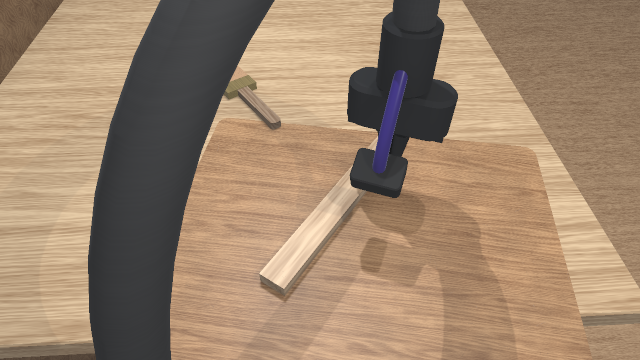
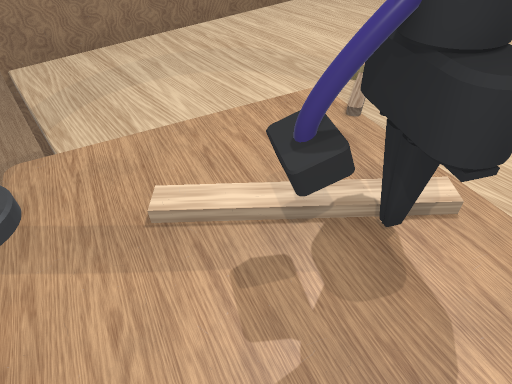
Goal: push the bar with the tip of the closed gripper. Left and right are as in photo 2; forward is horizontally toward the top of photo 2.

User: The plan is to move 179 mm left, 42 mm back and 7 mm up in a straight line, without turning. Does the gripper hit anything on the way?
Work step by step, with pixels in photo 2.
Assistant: Path of the gripper's tip: [389, 221] to [167, 261]
Height above the table: 9 mm to 16 mm
Nothing is in the way.
Answer: No
